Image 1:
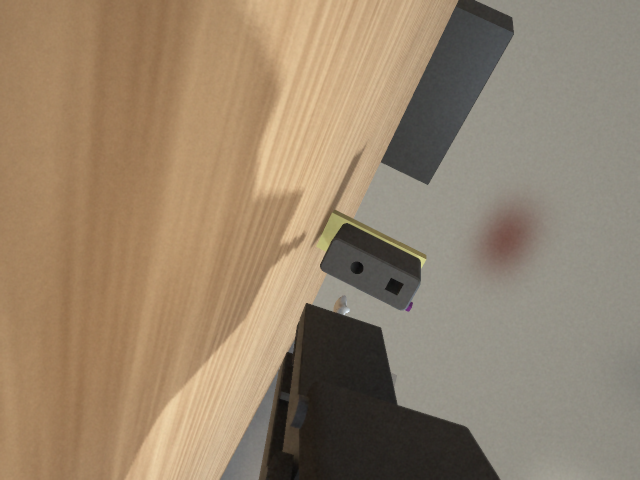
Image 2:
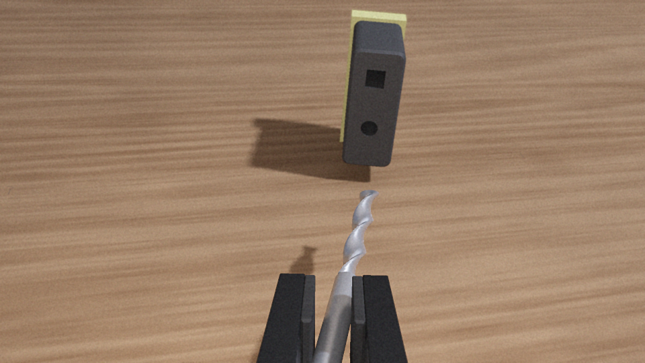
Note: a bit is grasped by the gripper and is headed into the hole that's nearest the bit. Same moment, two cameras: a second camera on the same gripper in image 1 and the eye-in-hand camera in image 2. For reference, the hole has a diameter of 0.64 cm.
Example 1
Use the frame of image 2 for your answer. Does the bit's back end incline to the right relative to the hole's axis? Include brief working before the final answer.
Leading end at [369, 193]
50 mm back along its center line: [341, 302]
If it were straight, that would be at [369, 313]
The difference has a component of 27.7 px to the left
At about 4.27 px/mm, that's 27.7 / 4.27 = 6.5 mm
Its back end leans asin(6.5 / 50) = 7° that way, so its leading end points to the right
Final answer: no
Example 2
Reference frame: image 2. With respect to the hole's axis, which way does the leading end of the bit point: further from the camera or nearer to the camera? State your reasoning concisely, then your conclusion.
Leading end at [369, 193]
50 mm back along its center line: [341, 302]
If it were straight, that would be at [369, 313]
The difference has a component of 8.9 px nearer to the camera
At about 3.08 px/mm, that's 8.9 / 3.08 = 2.9 mm
Its back end leans asin(2.9 / 50) = 3° that way, so its leading end points further from the camera
Final answer: further
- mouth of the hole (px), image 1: [356, 267]
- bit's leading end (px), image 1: [342, 302]
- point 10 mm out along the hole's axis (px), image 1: [354, 274]
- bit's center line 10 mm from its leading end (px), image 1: [341, 310]
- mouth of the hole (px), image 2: [369, 128]
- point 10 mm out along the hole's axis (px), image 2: [369, 141]
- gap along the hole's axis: 42.9 mm
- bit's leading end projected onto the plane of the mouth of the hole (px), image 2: [369, 128]
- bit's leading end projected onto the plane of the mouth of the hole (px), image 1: [357, 267]
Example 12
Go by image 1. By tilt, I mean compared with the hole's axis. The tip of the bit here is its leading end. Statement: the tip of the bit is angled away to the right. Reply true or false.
false
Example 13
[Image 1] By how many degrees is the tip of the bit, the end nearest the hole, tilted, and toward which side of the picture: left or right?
3° to the left
